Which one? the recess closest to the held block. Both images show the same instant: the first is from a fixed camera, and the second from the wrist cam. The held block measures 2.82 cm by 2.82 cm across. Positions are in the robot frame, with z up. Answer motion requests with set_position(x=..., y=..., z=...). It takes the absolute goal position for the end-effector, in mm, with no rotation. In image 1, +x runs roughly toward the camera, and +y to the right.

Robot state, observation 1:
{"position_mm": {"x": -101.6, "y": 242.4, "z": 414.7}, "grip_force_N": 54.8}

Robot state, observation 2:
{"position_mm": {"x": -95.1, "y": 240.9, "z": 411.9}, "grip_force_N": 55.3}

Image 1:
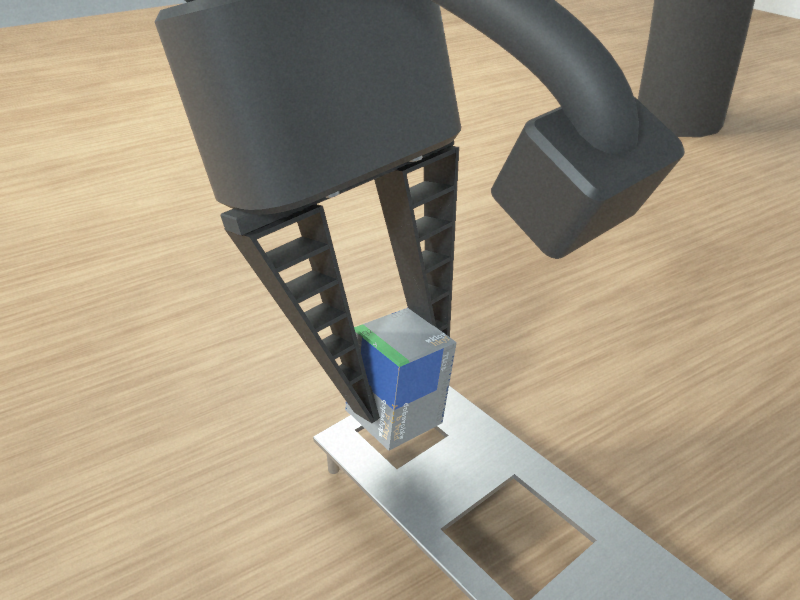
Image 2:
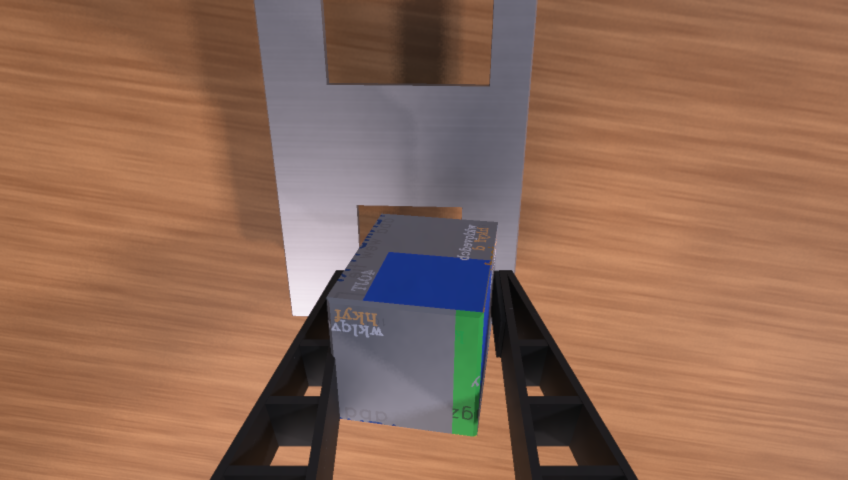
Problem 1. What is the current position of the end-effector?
{"x": -95.1, "y": 240.9, "z": 411.9}
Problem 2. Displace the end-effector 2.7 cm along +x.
set_position(x=-68.1, y=240.9, z=411.9)
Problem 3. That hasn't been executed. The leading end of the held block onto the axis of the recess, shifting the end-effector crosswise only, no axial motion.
set_position(x=-105.2, y=243.9, z=411.9)
